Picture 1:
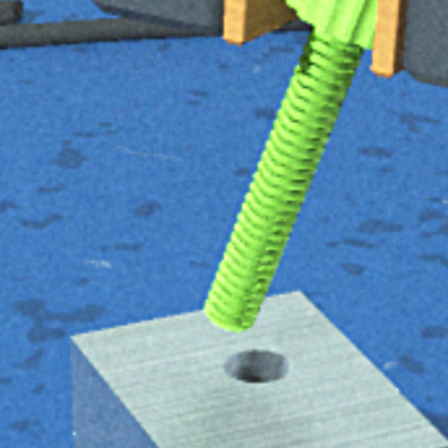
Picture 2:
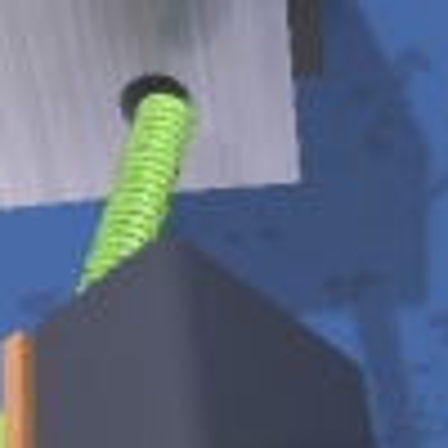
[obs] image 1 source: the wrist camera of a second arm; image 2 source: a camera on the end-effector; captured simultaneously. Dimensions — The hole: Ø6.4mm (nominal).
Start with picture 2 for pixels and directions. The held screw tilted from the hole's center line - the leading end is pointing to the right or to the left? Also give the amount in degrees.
Right, 14°

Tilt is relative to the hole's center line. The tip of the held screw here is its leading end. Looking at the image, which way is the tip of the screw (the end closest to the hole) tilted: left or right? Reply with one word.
right

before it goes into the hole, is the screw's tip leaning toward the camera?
yes

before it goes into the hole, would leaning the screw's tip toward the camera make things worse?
yes

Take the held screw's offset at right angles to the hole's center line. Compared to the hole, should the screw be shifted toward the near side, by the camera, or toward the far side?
Toward the far side, 2.5 mm.
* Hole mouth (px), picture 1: [257, 366]
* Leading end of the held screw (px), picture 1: [228, 316]
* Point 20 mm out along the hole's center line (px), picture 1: [260, 165]
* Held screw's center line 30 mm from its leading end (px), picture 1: [337, 39]
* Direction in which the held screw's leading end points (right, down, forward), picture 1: [-0.32, 0.67, 0.67]
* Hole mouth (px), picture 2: [155, 103]
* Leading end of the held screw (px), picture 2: [167, 112]
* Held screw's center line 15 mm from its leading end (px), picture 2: [122, 252]
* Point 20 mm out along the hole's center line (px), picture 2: [155, 249]
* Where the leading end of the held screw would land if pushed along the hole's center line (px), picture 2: [166, 80]
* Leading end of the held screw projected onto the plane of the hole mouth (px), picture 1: [228, 364]
